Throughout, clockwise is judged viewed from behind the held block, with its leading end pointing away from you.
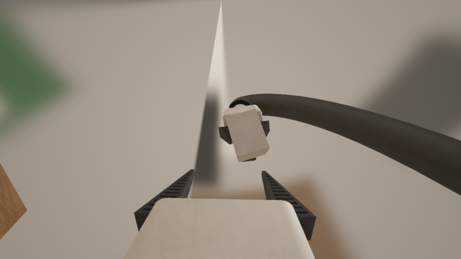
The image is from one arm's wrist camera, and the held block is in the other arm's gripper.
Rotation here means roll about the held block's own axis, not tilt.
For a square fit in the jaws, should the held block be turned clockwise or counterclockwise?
Counterclockwise

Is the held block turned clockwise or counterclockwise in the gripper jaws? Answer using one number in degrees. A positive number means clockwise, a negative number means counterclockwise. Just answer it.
+9

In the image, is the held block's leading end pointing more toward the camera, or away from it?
Toward
